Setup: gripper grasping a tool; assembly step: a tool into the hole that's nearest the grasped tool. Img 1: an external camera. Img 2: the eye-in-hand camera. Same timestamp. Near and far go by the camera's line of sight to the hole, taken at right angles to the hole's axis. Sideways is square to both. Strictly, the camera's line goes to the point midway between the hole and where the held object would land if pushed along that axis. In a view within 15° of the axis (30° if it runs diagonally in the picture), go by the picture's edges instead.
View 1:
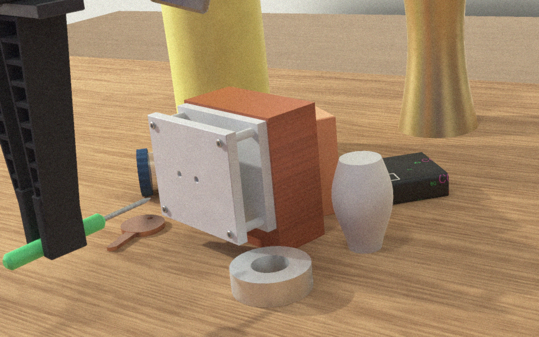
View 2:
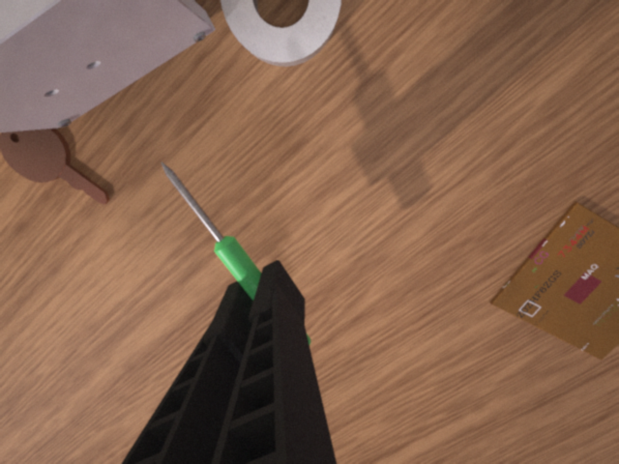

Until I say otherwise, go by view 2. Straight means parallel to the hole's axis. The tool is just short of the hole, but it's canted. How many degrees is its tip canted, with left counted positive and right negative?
+4°

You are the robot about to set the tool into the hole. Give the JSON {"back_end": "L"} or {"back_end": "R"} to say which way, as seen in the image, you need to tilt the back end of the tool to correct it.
{"back_end": "L"}

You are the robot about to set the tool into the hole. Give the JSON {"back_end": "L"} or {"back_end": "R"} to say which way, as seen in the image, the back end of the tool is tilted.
{"back_end": "R"}
